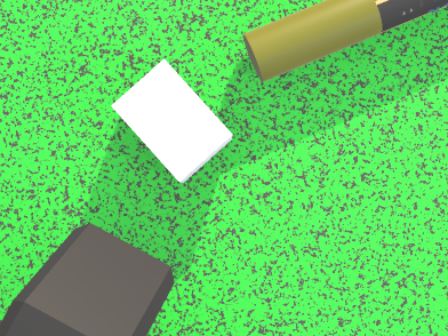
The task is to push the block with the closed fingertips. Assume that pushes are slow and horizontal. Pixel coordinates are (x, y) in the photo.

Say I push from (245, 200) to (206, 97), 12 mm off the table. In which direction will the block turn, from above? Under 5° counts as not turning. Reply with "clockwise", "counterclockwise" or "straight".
counterclockwise
